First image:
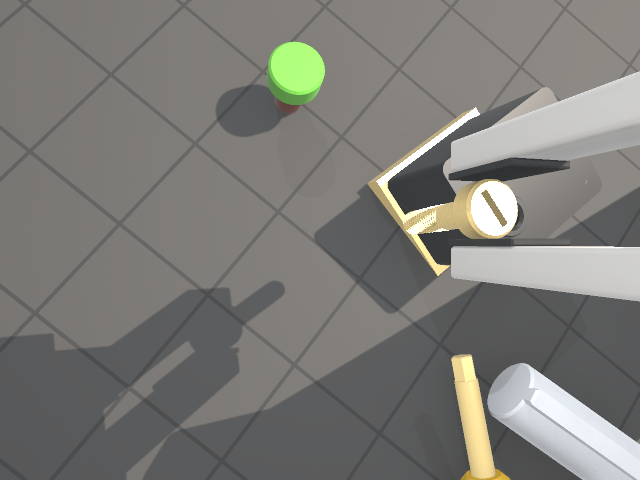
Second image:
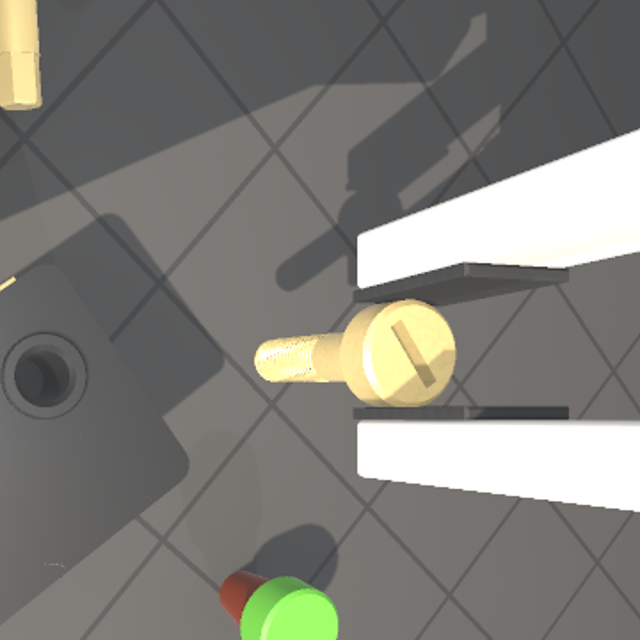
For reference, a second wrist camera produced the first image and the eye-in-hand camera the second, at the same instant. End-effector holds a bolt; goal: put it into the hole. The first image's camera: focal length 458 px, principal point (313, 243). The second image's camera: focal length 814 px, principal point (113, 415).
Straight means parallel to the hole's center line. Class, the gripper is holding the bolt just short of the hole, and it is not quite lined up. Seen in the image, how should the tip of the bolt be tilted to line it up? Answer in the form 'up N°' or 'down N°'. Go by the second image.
down 2.5°
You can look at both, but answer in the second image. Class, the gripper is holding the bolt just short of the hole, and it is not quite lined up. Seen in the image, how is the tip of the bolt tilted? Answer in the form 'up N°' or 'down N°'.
up 2.5°
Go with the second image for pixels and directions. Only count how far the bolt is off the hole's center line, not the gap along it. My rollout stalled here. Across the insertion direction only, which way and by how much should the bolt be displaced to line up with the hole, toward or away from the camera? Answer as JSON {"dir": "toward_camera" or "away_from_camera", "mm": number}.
{"dir": "toward_camera", "mm": 42.6}
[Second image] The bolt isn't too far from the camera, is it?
Yes, it is.
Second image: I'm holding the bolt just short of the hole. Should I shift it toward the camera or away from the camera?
I should shift it toward the camera.
